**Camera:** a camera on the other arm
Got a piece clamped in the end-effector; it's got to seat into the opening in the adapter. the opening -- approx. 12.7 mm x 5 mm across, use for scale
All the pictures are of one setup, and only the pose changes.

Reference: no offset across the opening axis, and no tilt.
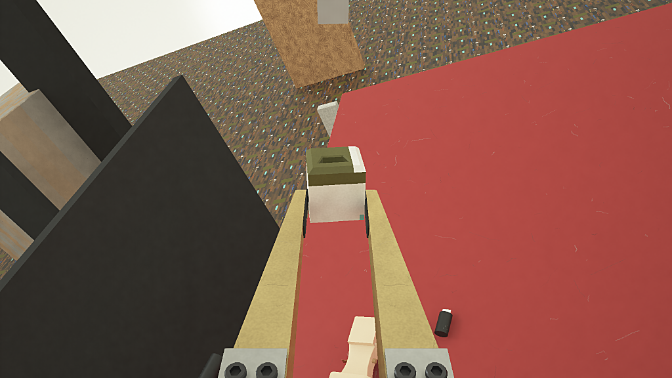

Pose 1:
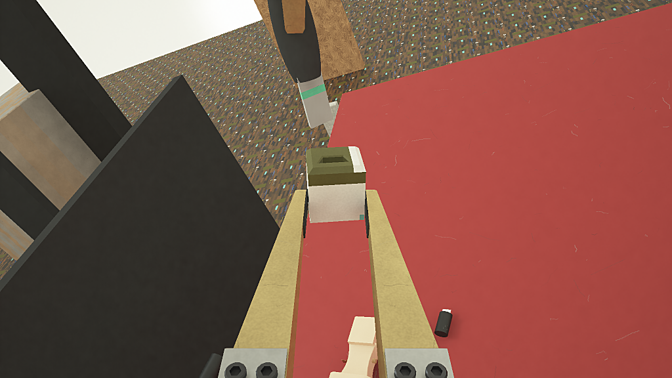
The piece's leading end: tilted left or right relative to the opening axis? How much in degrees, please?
right, 13°
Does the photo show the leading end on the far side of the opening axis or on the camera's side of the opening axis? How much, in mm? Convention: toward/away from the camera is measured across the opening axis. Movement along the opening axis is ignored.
camera's side, 1.8 mm
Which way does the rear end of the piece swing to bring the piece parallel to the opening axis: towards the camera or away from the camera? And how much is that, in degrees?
towards, 8°
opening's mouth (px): [333, 158]
